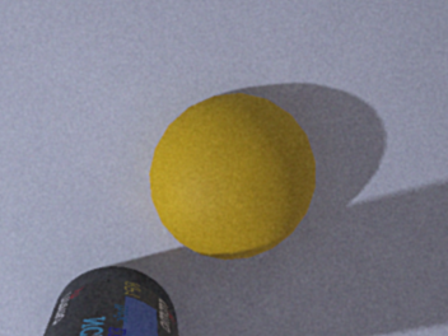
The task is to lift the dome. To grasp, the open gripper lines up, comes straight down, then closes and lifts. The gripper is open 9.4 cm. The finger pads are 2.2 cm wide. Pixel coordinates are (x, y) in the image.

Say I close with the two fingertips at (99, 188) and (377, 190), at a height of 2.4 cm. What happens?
It slips out of the fingers as they lift.
